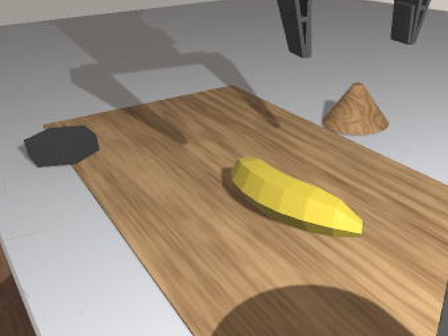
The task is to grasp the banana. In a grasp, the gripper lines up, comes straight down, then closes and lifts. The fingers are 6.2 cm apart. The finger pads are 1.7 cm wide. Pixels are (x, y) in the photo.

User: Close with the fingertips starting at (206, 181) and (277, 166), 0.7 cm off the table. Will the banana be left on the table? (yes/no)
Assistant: no
